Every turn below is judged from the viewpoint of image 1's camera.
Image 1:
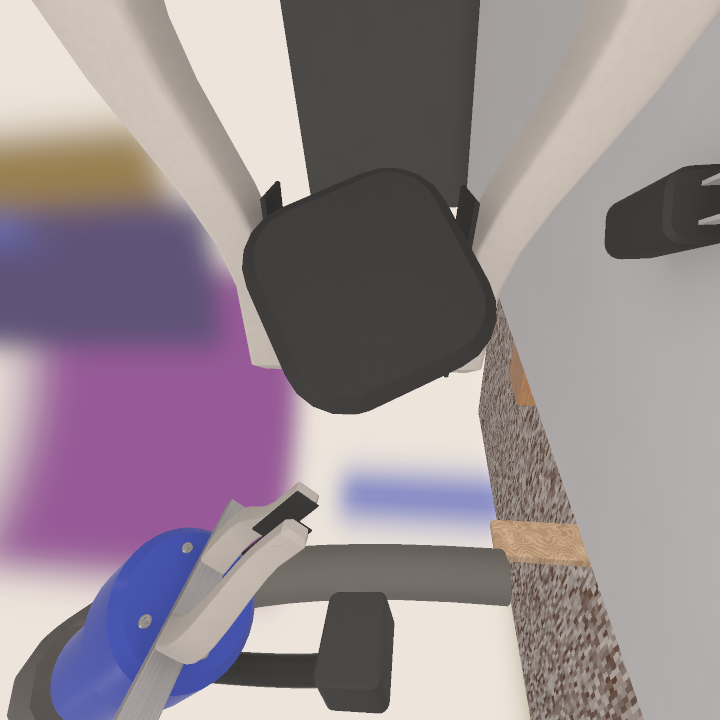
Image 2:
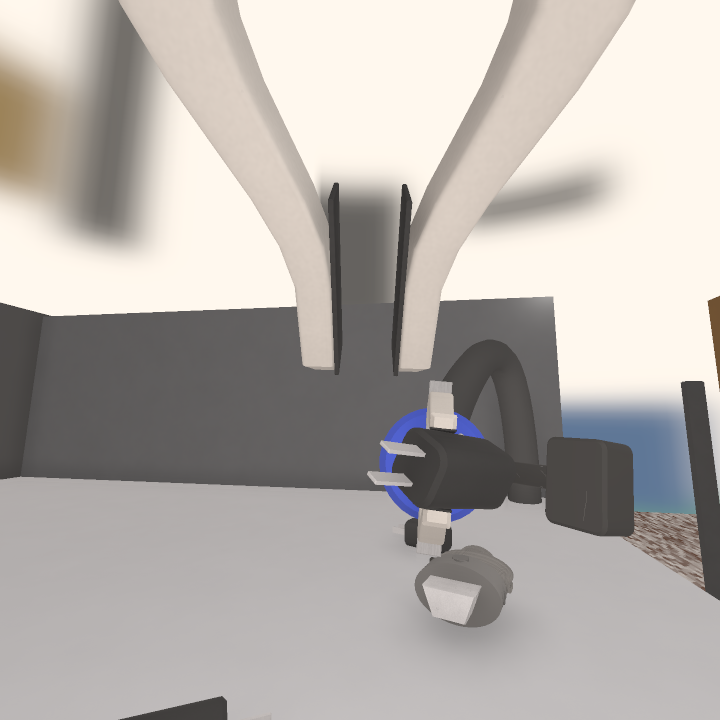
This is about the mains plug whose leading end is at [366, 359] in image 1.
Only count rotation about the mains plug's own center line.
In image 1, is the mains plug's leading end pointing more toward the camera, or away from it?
Away

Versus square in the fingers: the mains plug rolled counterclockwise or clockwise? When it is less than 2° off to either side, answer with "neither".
Counterclockwise

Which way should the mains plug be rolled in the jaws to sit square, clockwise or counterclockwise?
Clockwise
